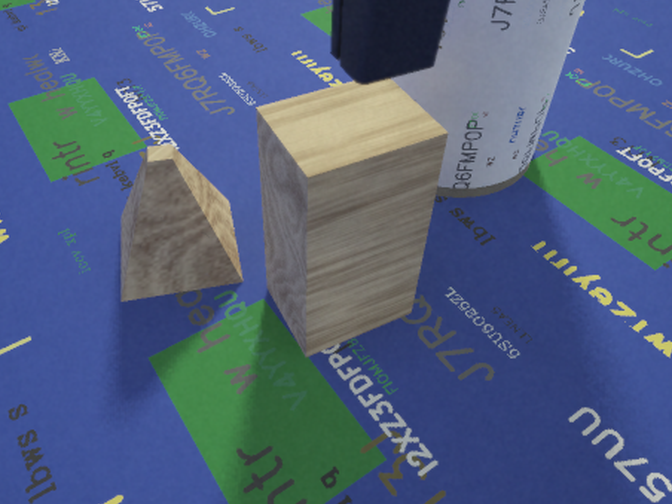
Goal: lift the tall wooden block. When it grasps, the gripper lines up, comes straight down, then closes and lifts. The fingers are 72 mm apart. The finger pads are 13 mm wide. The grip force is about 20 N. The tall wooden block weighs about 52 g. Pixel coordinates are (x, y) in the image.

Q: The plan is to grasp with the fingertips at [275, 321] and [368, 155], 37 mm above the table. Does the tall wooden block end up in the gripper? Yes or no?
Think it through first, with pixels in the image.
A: Way in: clear.
The fingers overlap it by 37 mm from their tips.
Width at the pads: 48 mm
Once gripped, the pads press on it head-on.
Weight: about 52 g
Center of mass: [343, 222], 3 mm horizontally from the middle of where it's gripped
The pads can hold that.
Answer: Yes
